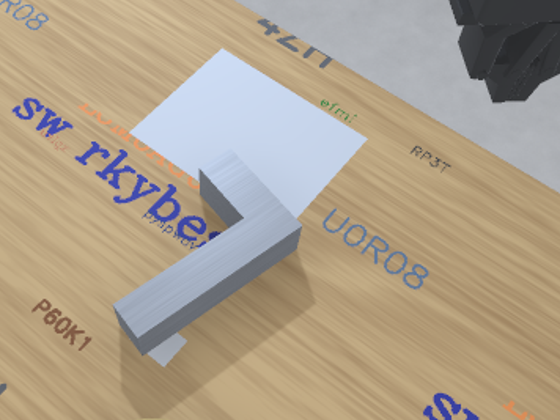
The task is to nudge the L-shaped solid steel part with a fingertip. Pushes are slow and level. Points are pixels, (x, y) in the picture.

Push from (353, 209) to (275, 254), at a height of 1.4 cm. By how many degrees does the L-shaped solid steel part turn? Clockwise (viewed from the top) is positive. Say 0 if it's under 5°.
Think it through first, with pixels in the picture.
In the picture, it goes mostly left.
The center of mass is at (218, 252).
The push's line passes below the center of mass.
Pushing left, below the center of mass, turns it clockwise.
Answer: 19
